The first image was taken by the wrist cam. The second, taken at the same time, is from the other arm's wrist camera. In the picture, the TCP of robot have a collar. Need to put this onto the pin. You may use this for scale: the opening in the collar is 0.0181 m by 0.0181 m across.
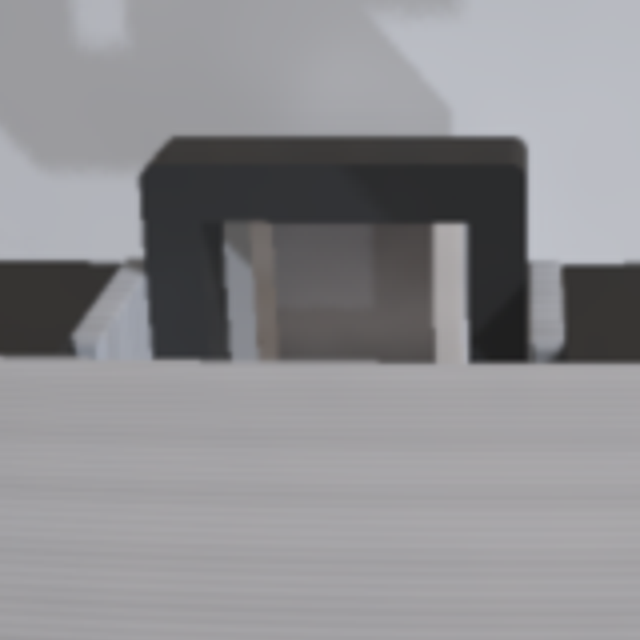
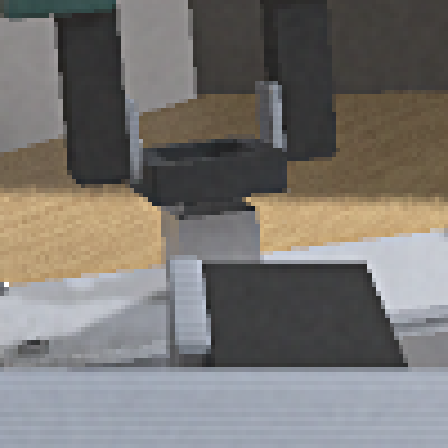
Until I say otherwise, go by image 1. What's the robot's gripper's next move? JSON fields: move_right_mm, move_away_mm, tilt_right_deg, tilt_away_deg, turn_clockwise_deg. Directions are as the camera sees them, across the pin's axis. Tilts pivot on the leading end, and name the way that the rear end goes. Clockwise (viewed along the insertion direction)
{"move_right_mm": 0.1, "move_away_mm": -0.5, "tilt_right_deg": 0, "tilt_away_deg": 0, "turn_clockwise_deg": 0}
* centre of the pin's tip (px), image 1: (354,295)
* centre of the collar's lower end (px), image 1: (348,308)
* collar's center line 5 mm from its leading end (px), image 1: (341,333)
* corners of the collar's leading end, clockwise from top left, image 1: (161,134), (528,134), (528,471), (186,467)
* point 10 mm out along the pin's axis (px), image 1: (339,344)
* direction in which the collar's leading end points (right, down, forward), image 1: [0.00, -0.27, 0.96]
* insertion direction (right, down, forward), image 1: [0.00, -0.27, 0.96]
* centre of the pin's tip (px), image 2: (207,197)
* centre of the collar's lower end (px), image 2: (205,189)
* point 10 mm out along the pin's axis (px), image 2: (203,148)
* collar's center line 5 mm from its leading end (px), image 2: (203,164)
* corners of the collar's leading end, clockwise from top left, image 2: (126,187), (251,172), (289,191), (155,207)
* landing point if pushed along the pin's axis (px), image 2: (206,198)
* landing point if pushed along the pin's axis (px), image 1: (351,300)
